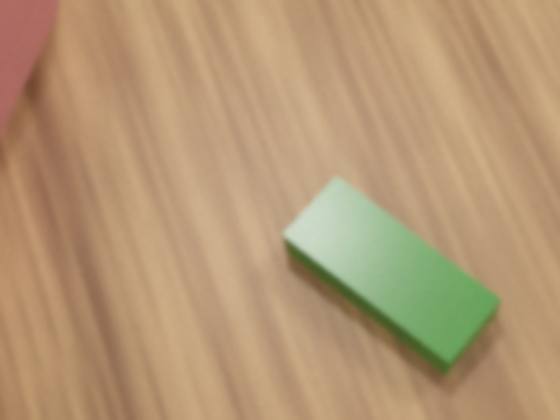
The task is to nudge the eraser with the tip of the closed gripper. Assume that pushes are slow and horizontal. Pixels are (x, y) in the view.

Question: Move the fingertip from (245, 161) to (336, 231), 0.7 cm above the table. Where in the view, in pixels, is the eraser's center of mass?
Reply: (390, 274)

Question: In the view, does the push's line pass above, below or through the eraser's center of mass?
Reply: Through it

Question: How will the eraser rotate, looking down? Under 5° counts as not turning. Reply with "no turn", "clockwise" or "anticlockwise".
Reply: no turn
